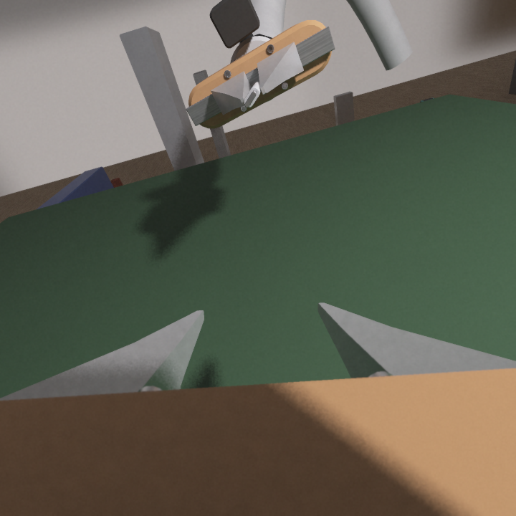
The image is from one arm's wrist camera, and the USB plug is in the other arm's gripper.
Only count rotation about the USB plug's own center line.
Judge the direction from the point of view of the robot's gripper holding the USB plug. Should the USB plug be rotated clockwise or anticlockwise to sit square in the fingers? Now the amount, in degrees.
Anticlockwise, 28°

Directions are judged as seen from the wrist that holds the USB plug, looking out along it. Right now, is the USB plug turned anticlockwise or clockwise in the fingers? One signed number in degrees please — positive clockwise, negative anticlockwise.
+28
